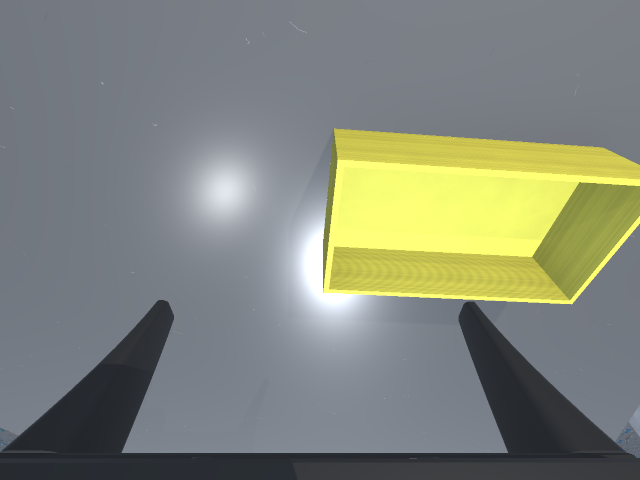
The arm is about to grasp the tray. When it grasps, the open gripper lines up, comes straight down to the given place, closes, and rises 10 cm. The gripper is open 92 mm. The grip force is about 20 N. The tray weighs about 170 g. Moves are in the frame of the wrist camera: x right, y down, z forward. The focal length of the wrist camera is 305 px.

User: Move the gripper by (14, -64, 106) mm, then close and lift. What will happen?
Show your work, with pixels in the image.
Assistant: Open fingertips: (270, 175) and (409, 177)
Their height above the table: 31 mm
Way in: clear.
The fingers overlap it by 25 mm from their tips.
Width at the pads: 4 mm
Once gripped, the pads press on it head-on.
Weight: about 170 g
Center of mass: (456, 216), 103 mm horizontally from the middle of where it's gripped
The pads can hold that.
Answer: It's held firmly, and lifts cleanly.

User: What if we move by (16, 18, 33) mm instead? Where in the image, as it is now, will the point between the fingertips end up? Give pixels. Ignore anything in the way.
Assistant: (354, 334)
